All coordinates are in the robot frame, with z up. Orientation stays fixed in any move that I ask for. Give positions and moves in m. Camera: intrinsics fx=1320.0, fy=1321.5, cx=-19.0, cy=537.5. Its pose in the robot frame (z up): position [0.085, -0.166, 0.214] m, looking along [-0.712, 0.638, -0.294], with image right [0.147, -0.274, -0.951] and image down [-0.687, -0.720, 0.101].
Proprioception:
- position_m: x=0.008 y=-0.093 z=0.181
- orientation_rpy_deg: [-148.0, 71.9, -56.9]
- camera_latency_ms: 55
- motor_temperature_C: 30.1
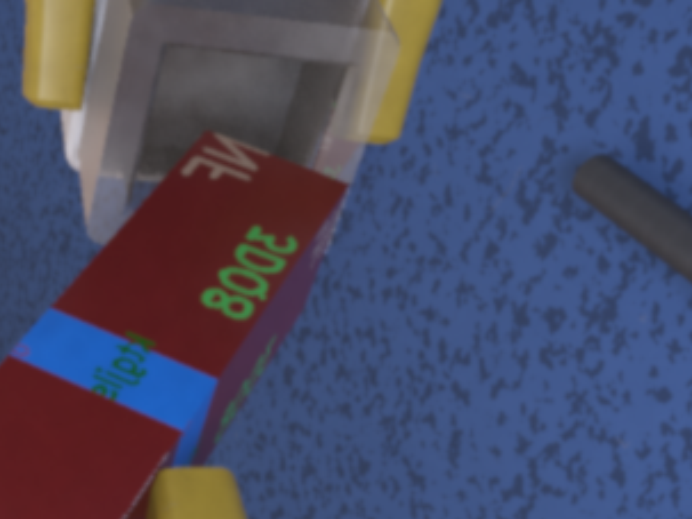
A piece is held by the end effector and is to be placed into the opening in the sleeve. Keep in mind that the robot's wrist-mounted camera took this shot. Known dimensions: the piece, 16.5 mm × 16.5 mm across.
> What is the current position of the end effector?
x=0.008 y=-0.093 z=0.181
